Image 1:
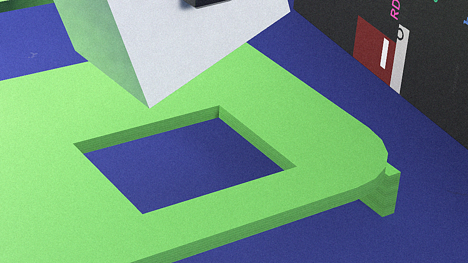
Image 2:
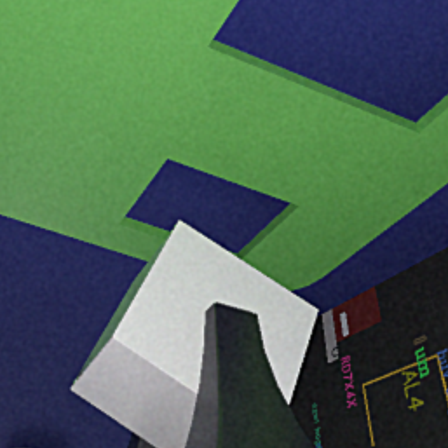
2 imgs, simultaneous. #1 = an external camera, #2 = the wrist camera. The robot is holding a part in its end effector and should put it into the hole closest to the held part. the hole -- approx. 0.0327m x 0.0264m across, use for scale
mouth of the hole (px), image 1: (184, 155)
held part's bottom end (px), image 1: (181, 32)
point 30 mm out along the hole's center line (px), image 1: (191, 6)
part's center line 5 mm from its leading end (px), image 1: (173, 10)
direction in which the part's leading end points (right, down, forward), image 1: [0.23, 0.71, 0.67]
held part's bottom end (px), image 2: (219, 293)
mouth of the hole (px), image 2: (205, 215)
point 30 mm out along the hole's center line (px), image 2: (205, 330)
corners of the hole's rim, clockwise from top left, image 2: (167, 158), (299, 205), (237, 263), (118, 224)
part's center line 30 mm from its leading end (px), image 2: (163, 414)
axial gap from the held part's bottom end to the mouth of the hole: 23.2 mm
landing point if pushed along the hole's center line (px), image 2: (217, 206)
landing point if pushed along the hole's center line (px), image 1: (176, 143)

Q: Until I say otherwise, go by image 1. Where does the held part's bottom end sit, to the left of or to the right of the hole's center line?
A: left

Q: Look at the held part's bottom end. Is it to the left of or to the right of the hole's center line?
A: left

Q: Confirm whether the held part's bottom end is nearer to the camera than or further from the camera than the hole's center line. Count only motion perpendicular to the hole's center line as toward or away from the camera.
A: further

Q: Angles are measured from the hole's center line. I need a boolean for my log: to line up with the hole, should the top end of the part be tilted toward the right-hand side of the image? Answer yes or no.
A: yes

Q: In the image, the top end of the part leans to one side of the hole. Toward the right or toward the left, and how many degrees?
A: Toward the left, 17°

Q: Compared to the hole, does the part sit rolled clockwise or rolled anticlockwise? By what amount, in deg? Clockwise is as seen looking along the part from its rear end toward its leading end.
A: anticlockwise, 3°

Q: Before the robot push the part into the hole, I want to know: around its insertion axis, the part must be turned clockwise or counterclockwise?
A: Clockwise

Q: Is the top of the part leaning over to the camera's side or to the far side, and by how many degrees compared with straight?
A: To the camera's side, 13 degrees.

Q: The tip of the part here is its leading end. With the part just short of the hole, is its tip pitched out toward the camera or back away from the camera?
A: Back away from the camera
